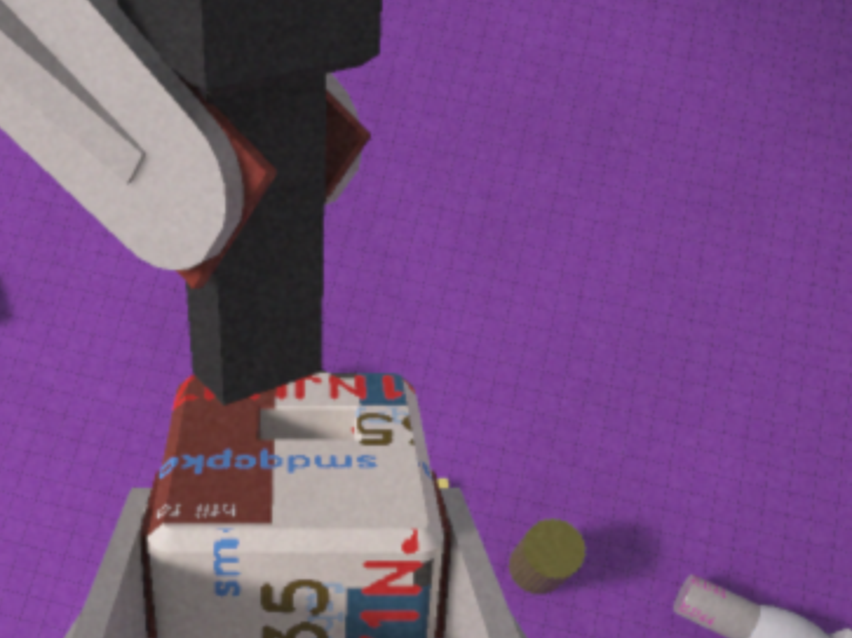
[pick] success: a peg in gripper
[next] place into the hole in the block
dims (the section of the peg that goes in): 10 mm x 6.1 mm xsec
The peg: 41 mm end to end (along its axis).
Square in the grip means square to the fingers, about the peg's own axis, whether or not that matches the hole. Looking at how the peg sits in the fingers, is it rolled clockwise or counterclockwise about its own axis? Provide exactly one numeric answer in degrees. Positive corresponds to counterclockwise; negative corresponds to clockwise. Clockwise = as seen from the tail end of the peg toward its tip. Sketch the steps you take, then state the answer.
Across its tip, its midline runs from (207, 388) to (304, 356)
Square in the fingers, that would run from (223, 399) to (288, 347)
So it's rolled about 25° clockwise
So: -25

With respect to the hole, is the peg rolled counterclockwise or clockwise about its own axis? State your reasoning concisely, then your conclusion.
Across its tip, its midline runs from (207, 388) to (304, 356)
Matched to the hole, that would run from (201, 372) to (312, 372)
So it's rolled about 31° counterclockwise
So: counterclockwise

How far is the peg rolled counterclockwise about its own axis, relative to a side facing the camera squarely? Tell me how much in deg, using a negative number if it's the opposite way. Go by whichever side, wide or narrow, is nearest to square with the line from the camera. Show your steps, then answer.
Across its tip, its midline runs from (207, 388) to (304, 356)
Square to the camera, that would run from (201, 374) to (312, 370)
So it's rolled about 28° counterclockwise
So: 28

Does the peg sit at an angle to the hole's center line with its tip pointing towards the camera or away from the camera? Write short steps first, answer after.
Tip at (257, 372)
30 mm back along its center line: (246, 30)
If it were straight, that would be at (249, 21)
The difference has a component of 7.4 px towards the camera
At about 2.74 px/mm, that's 7.4 / 2.74 = 2.7 mm
Its tail end leans asin(2.7 / 30) = 5° that way, so its tip points away from the camera
So: away

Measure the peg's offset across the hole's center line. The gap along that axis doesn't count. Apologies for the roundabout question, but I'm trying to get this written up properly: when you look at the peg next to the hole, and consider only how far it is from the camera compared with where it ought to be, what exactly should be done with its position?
Move it farther from the camera

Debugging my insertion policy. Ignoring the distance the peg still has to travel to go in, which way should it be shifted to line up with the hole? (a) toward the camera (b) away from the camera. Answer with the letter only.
b

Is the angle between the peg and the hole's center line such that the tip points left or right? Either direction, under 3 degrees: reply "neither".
neither
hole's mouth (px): (308, 421)
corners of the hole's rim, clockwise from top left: (260, 406), (355, 406), (358, 438), (258, 438)
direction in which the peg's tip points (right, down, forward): [0.00, 0.80, 0.60]
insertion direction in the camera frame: [0.00, 0.85, 0.53]
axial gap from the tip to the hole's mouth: 13.2 mm
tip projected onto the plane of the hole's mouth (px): (259, 492)
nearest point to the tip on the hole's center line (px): (309, 310)
